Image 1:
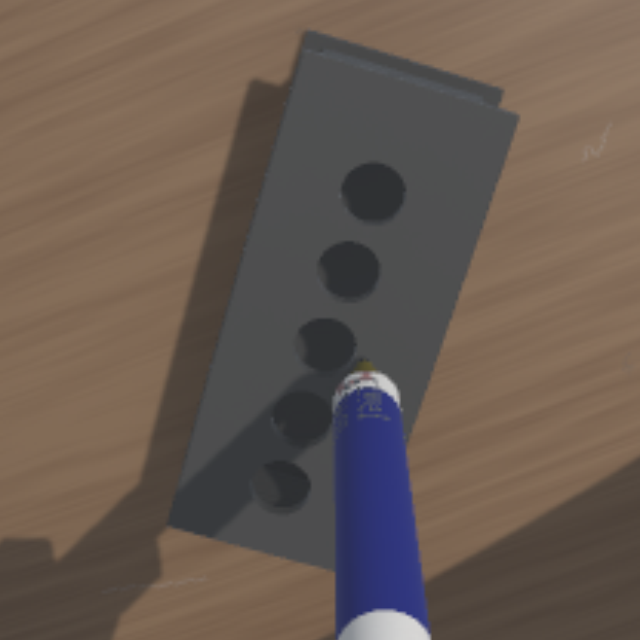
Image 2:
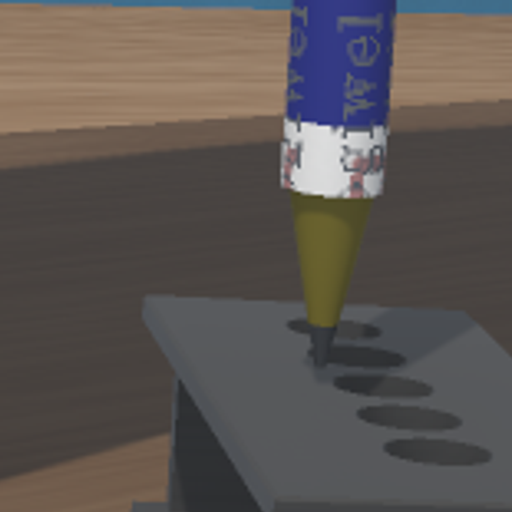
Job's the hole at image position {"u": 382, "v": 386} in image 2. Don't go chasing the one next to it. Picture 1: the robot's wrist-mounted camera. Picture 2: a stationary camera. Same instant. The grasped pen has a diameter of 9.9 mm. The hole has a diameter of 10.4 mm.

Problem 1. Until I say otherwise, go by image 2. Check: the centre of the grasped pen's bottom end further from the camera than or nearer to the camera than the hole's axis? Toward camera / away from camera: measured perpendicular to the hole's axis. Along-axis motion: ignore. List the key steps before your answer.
Image 2: leading end at (320, 367), hole at (382, 386)
Image 1: leading end at (363, 359), hole at (324, 347)
Let g be the gap along the axis, d the offset away from image 2's camera, and s the offset to the right in image 2
s ≈ -6.3 mm
In image 2 it looks 1.3 mm out along the axis: 0.98 g + 0.21 d = 1.3
In image 1 it looks 1.6 mm out along the axis: 0.36 g + 0.85 d - 0.39 s = 1.6
Solving: g = 1.7 mm, d = -1.7 mm
=> Nearer
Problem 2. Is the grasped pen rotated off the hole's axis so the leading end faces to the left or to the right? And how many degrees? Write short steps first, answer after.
Leading end at (320, 367)
30 mm back along its center line: (340, 63)
If it were straight, that would be at (342, 62)
The difference has a component of 1.6 px to the left
At about 10.51 px/mm, that's 1.6 / 10.51 = 0.2 mm
Its tail end leans asin(0.2 / 30) = 0° that way
=> 0°
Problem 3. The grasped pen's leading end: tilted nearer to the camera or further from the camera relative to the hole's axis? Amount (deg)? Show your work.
If it were straight, the grasped pen would be seen about 78° from end-on
It's seen about 76° from end-on
Its tail end leans 78 - 76 = 2° nearer to the camera, so its leading end points further from the camera
=> Further, 2°
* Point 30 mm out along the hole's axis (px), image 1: (320, 423)
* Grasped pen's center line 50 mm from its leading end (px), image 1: (373, 496)
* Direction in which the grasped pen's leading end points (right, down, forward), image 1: [-0.04, -0.29, 0.96]
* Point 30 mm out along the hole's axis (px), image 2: (406, 84)
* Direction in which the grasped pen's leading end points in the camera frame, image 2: [-0.11, 0.94, 0.31]
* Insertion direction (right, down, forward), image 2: [-0.11, 0.95, 0.29]
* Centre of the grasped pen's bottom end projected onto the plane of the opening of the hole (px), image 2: (318, 384)
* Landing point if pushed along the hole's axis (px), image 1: (363, 355)
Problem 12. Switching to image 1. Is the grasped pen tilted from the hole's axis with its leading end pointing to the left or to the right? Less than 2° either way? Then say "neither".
neither
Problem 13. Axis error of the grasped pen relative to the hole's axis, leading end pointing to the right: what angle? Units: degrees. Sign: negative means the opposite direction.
-1
